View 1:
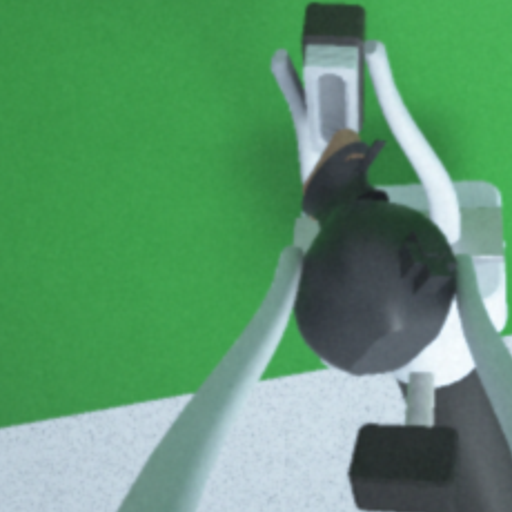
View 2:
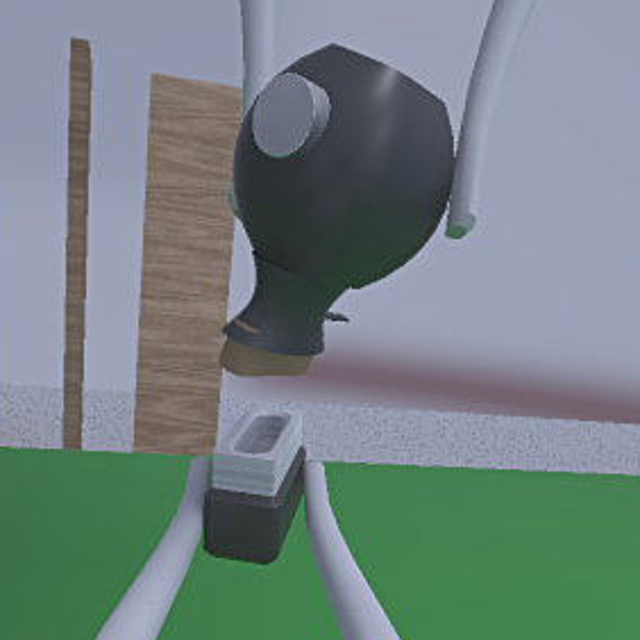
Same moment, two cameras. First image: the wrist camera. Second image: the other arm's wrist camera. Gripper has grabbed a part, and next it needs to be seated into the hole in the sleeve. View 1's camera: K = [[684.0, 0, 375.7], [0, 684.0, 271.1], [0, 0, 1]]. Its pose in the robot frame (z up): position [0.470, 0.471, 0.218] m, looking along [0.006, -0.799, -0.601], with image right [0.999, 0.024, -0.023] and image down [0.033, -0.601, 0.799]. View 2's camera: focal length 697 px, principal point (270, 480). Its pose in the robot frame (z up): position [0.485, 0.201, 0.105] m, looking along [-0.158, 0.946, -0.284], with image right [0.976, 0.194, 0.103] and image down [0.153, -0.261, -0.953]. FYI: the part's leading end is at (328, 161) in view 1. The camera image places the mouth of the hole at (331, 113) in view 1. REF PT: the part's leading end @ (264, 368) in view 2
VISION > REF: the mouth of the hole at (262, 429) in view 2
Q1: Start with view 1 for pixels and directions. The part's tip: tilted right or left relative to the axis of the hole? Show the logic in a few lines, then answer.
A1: Tip at (328, 161)
50 mm back along its center line: (385, 326)
If it were straight, that would be at (312, 334)
The difference has a component of 72.1 px right
At about 4.34 px/mm, that's 72.1 / 4.34 = 16.6 mm
Its tail end leans asin(16.6 / 50) = 19° that way, so its tip points left
Answer: left
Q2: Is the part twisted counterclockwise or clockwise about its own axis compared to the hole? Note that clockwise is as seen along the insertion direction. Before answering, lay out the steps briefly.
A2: Across its tip, its midline runs from (317, 160) to (339, 163)
Matched to the hole, that would run from (316, 164) to (340, 159)
So it's rolled about 28° clockwise
Answer: clockwise
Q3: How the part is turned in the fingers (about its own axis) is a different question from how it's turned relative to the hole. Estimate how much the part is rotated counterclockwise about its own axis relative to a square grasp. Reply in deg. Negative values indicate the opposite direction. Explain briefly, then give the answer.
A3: Across its tip, its midline runs from (317, 160) to (339, 163)
Square in the fingers, that would run from (316, 164) to (340, 159)
So it's rolled about 28° clockwise
Answer: -28
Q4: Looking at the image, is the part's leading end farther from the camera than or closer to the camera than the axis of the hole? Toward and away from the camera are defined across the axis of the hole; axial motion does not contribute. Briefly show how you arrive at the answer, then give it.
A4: View 1: tip at (328, 161), hole at (331, 113)
View 2: tip at (264, 368), hole at (262, 429)
Let g be the gap along the axis, d the offset away from view 1's camera, and s the offset to the right in view 1
s ≈ 0.4 mm
In view 1 it looks 12.5 mm out along the axis: 0.74 g + 0.67 d = 12.5
In view 2 it looks 12.7 mm out along the axis: 0.94 g - 0.32 d - 0.1 s = 12.7
Solving: g = 14.5 mm, d = 2.7 mm
Answer: farther
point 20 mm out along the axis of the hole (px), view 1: (326, 172)
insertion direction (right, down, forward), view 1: [0.04, -0.87, 0.49]
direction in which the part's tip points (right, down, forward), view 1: [-0.30, -0.84, 0.46]
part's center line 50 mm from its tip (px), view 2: (372, 116)
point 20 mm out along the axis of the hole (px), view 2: (267, 338)
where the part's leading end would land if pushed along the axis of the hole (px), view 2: (259, 433)
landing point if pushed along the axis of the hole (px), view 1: (332, 120)
